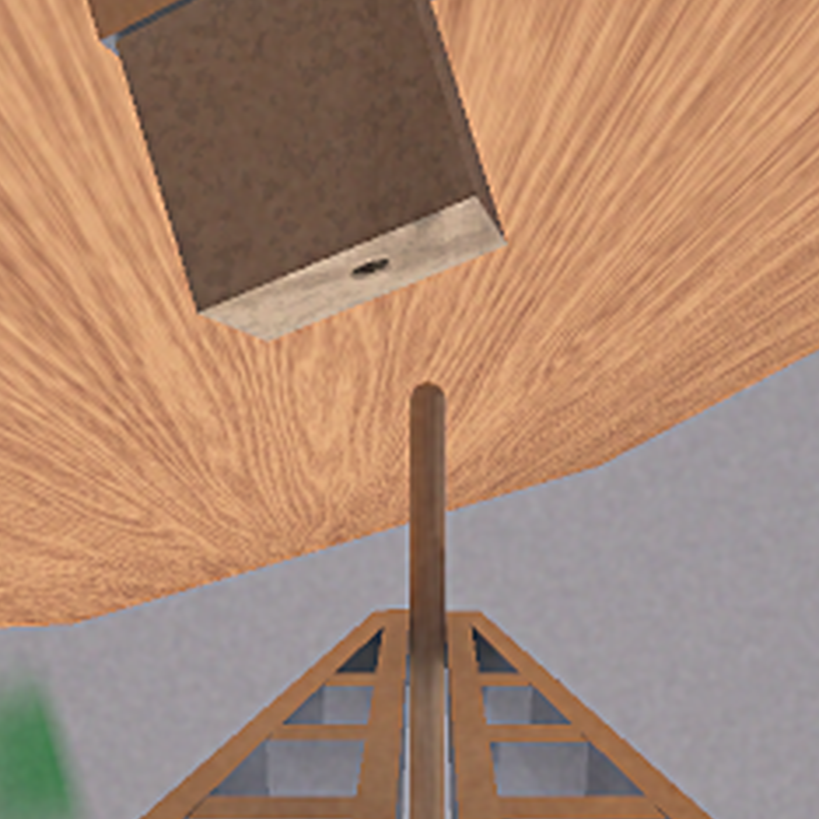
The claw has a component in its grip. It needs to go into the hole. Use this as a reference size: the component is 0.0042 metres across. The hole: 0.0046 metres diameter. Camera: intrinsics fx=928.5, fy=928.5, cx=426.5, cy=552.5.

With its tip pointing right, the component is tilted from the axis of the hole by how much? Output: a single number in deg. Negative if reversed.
17
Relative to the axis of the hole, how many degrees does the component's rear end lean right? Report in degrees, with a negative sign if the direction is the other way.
-17
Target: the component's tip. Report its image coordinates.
[427, 382]
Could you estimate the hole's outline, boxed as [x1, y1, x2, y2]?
[352, 261, 390, 278]
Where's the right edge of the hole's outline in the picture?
[390, 263]
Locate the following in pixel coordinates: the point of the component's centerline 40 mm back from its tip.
[427, 727]
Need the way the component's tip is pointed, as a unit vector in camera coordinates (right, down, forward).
[0.00, -1.00, 0.03]
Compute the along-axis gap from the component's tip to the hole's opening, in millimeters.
14.7 mm
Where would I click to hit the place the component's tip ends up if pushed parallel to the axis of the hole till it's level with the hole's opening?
[391, 263]
